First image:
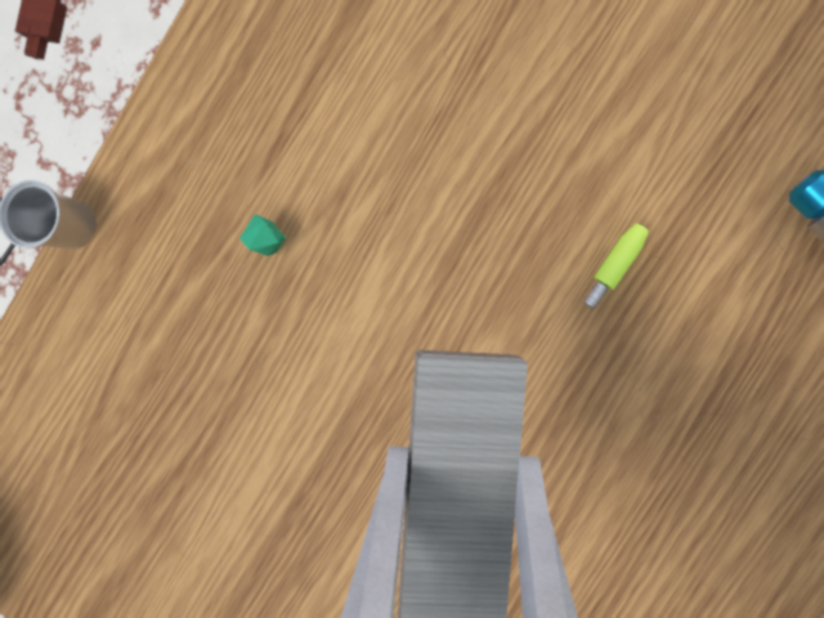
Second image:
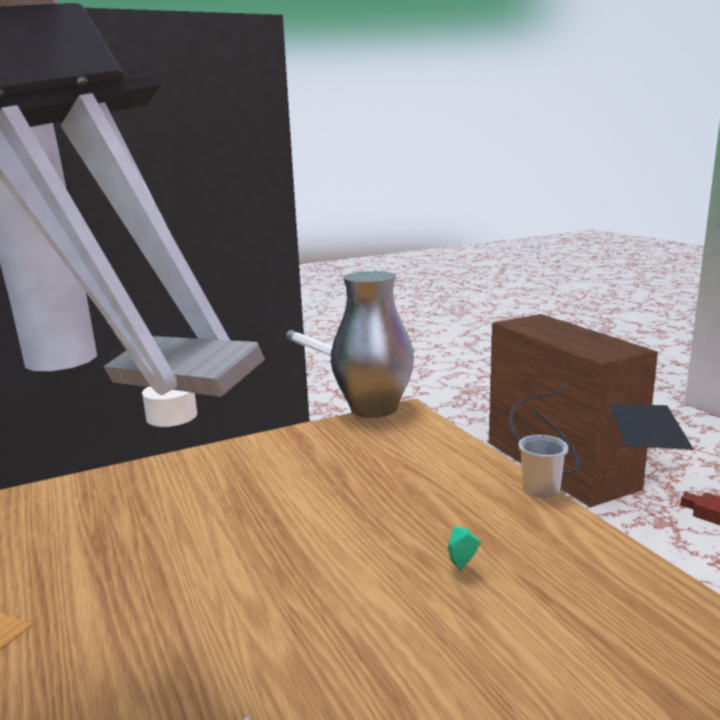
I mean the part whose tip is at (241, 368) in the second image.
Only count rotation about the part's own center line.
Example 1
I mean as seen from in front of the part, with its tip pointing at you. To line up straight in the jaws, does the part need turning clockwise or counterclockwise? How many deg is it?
clockwise, 8 deg
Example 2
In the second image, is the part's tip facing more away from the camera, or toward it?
toward
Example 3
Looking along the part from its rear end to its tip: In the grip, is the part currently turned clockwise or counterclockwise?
clockwise
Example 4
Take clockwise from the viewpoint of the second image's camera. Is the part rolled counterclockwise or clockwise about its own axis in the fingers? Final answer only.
counterclockwise
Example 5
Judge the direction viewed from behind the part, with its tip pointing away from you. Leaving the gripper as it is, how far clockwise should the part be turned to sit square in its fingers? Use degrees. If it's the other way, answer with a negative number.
-8
